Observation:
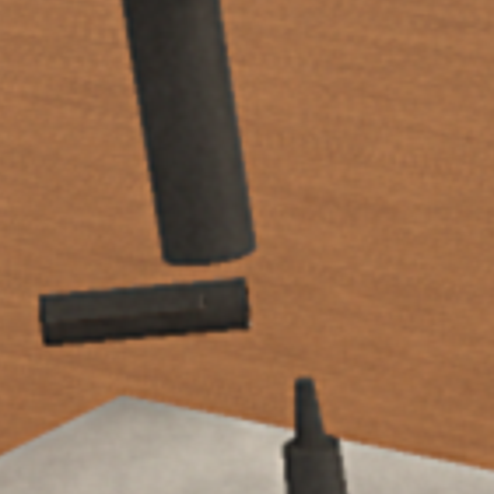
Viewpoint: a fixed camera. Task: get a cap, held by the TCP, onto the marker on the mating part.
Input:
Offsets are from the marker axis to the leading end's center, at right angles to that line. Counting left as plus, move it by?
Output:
-9.9 mm
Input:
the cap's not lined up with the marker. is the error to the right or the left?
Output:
to the left
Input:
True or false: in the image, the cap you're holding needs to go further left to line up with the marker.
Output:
False
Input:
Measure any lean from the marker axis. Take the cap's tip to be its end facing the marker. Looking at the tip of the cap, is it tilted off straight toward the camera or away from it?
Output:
Toward
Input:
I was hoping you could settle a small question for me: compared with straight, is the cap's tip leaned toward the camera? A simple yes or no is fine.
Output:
Yes
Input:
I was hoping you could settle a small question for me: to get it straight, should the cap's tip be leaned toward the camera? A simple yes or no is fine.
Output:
No
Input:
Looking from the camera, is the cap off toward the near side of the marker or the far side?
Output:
Near side
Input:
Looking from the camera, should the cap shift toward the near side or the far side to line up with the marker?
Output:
Far side
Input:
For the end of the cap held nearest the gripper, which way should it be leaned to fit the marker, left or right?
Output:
right
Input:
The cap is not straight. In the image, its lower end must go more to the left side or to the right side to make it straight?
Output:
left
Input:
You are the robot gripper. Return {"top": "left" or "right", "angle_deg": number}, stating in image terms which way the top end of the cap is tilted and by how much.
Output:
{"top": "left", "angle_deg": 2}
